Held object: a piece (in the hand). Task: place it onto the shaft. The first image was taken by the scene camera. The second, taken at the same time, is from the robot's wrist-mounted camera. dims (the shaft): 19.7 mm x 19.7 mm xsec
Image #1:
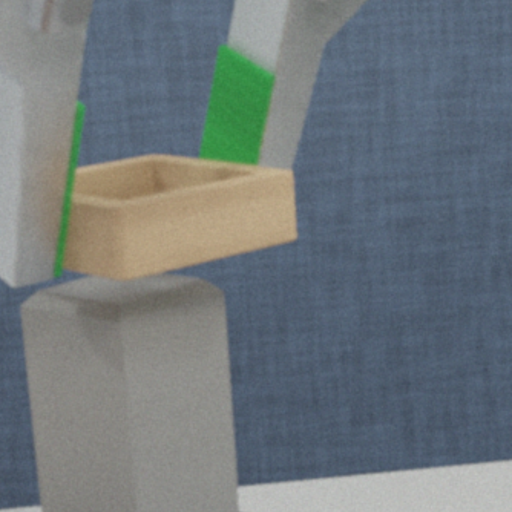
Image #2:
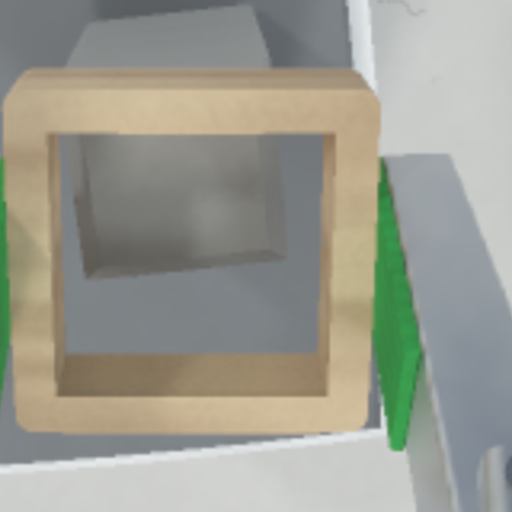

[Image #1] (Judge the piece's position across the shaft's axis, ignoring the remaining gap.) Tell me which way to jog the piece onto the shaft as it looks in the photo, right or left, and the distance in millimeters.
Left, 3.5 millimeters
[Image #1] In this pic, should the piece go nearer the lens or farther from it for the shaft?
Farther
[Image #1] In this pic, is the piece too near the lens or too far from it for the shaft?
Too near
